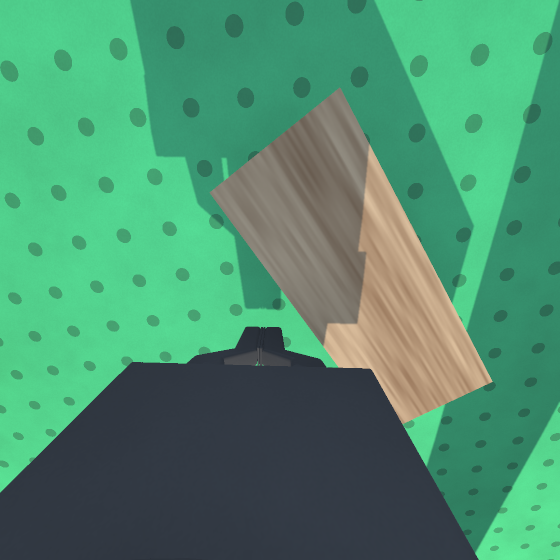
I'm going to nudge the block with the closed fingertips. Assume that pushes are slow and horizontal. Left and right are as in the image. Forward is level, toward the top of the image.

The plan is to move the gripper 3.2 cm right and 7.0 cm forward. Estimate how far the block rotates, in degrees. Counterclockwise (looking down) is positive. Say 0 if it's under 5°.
-33

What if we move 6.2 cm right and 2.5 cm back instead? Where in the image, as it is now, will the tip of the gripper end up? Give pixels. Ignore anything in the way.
[360, 369]
